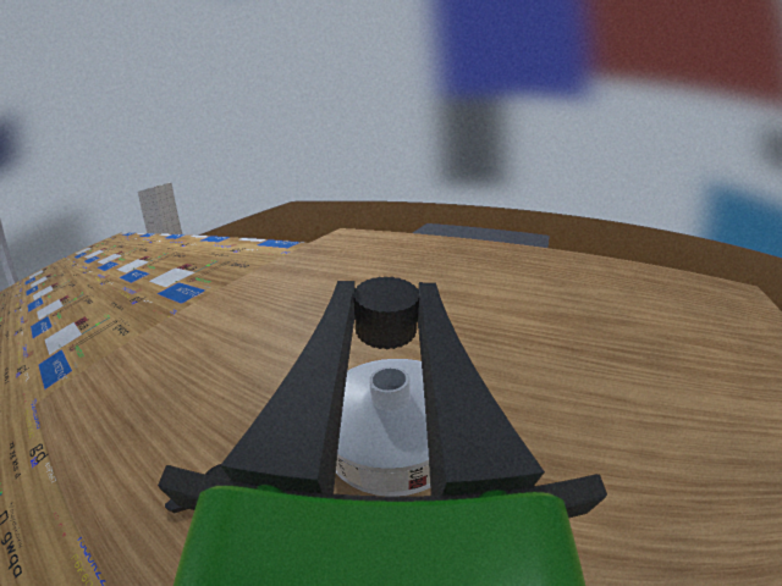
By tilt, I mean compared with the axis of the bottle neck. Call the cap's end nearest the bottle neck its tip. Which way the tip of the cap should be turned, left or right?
It should be turned to the right.
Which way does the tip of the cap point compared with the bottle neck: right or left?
Left
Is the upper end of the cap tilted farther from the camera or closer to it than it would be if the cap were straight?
closer
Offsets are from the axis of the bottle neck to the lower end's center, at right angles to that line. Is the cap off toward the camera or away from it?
away
